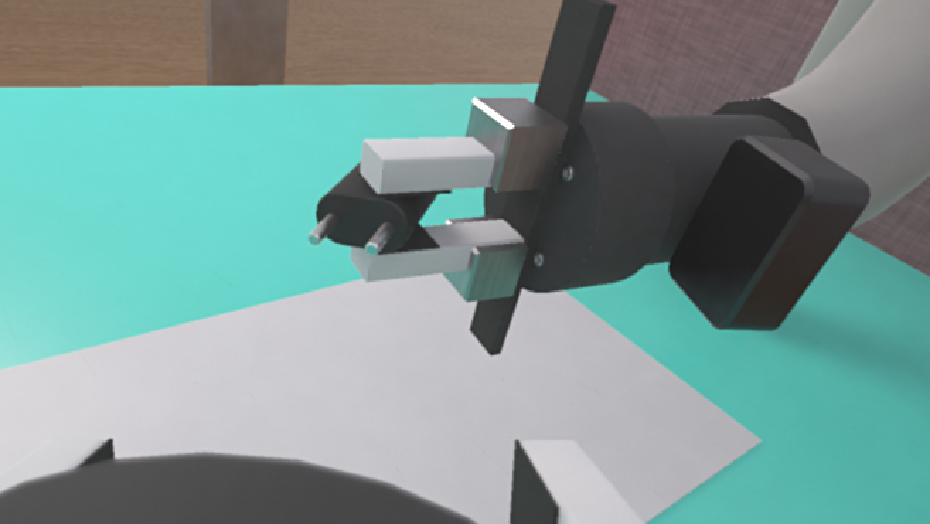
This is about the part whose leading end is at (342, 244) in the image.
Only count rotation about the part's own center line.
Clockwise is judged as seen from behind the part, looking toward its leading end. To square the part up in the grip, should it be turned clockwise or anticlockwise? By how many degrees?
8° anticlockwise

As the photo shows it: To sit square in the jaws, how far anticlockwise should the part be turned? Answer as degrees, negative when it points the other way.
-8

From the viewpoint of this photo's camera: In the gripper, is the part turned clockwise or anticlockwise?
anticlockwise
